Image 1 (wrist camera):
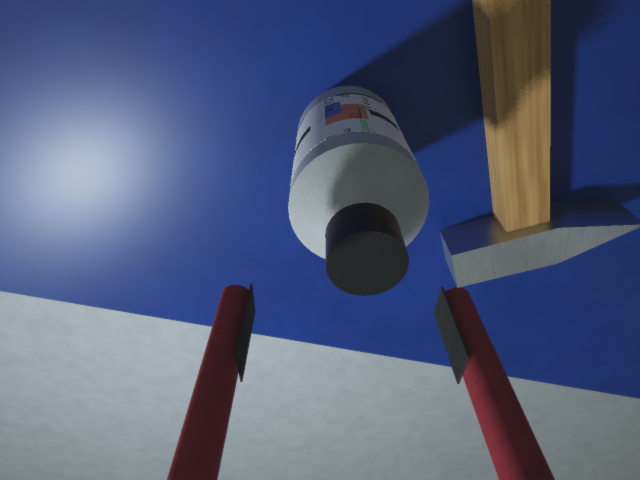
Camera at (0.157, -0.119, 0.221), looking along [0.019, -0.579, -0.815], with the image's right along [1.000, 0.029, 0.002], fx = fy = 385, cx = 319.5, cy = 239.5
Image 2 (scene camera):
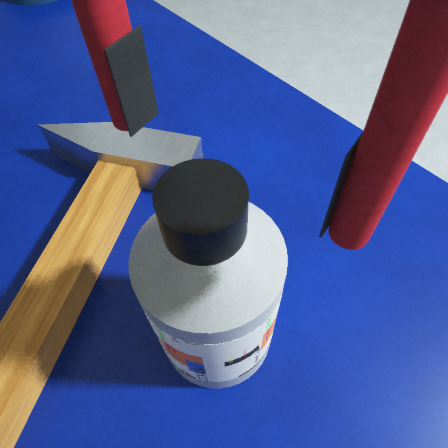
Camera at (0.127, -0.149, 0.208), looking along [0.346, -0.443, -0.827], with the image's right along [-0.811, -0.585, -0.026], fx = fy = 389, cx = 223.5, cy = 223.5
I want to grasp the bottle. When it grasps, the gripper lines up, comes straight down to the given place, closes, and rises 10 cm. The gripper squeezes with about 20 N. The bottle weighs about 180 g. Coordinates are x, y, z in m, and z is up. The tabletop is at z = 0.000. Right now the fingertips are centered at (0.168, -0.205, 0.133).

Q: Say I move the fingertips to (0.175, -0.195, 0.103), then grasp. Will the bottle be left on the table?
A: No

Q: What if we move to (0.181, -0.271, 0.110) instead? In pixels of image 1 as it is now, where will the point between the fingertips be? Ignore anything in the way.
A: (362, 368)

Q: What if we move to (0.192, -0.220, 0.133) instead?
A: (415, 332)

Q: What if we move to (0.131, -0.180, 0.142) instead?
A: (213, 251)

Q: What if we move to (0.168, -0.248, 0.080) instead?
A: (333, 286)

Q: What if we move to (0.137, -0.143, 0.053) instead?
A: (266, 37)

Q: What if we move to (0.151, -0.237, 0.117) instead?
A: (296, 329)

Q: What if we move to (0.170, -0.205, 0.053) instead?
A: (340, 183)

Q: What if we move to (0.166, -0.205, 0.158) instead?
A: (343, 367)
